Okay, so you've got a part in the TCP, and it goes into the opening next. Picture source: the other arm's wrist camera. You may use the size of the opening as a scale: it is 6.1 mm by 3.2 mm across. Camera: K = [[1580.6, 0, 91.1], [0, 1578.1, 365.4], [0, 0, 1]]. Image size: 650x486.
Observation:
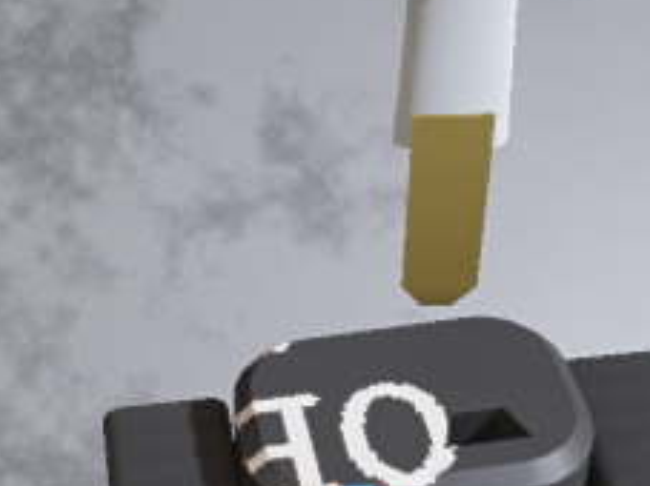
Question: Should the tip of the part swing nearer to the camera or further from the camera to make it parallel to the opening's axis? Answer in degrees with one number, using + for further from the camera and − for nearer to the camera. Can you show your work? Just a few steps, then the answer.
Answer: Tip at (435, 301)
20 mm back along its center line: (455, 74)
If it were straight, that would be at (453, 78)
The difference has a component of 4.5 px further from the camera
At about 8.85 px/mm, that's 4.5 / 8.85 = 0.5 mm
Its rear end leans asin(0.5 / 20) = 1° that way, so its tip points nearer to the camera
Answer: 1

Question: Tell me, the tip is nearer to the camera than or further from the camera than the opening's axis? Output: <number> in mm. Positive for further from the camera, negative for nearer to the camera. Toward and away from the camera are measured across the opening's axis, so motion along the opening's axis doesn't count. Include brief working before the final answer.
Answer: Tip at (435, 301), opening at (482, 425)
Gap along the axis ≈ 2.9 mm
Pushed straight in, it lands at (432, 329)
Its miss has a component of 90.7 px further from the camera
Scale that way ≈ 9.64 px/mm
Offset = 90.7 / 9.64 = 9.4 mm
Answer: 9.4

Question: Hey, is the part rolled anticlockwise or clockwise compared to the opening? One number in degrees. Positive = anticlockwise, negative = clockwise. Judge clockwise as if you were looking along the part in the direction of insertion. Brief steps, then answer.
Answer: Across its tip, its midline runs from (420, 301) to (449, 301)
Matched to the opening, that would run from (421, 303) to (449, 299)
So it's rolled about 10° clockwise
Answer: -10

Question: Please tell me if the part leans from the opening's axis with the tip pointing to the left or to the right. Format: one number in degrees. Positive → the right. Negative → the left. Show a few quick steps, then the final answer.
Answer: Tip at (435, 301)
20 mm back along its center line: (455, 74)
If it were straight, that would be at (453, 78)
The difference has a component of 0.9 px to the right
At about 15.54 px/mm, that's 0.9 / 15.54 = 0.1 mm
Its rear end leans asin(0.1 / 20) = 0° that way
Answer: 0
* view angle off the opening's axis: 43°
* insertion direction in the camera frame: [0.09, 0.70, 0.70]
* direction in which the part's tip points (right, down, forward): [0.08, 0.72, 0.69]
